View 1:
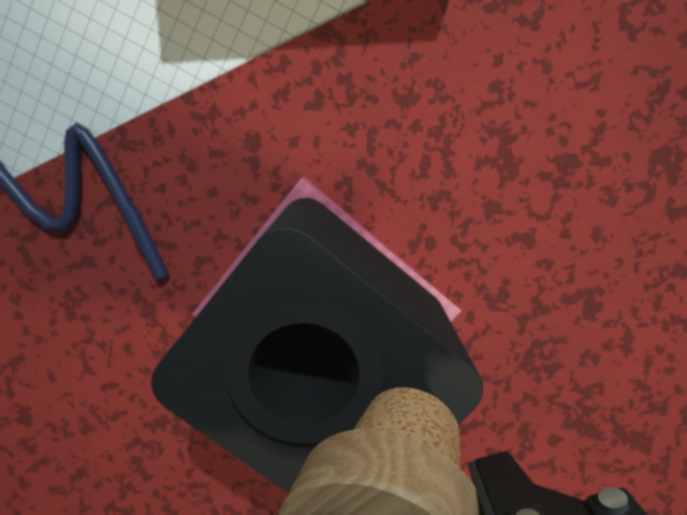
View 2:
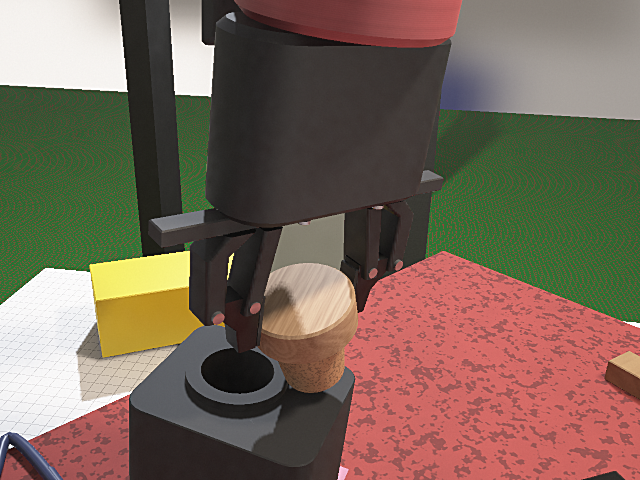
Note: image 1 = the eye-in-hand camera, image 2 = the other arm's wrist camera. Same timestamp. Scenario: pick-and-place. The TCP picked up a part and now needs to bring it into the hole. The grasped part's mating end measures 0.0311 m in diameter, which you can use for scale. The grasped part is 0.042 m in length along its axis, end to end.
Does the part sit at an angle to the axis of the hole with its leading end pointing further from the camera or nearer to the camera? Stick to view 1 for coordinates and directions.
nearer
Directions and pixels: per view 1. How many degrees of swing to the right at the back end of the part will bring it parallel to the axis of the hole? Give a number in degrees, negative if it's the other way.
18
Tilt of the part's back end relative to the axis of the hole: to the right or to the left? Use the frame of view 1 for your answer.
left
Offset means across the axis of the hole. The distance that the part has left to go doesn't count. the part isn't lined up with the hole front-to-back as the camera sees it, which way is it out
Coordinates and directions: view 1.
back, away from the camera
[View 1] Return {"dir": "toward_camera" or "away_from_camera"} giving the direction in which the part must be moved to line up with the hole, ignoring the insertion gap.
{"dir": "toward_camera"}
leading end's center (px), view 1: (411,427)
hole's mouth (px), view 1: (304,374)
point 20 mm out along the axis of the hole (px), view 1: (296,414)
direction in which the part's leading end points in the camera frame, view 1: [0.31, -0.35, 0.89]
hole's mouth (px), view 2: (237,369)
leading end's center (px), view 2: (314,368)
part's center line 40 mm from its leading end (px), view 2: (300,301)
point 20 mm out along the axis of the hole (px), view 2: (240,331)
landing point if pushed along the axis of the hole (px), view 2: (312,379)
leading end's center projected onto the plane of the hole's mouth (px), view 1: (408,415)
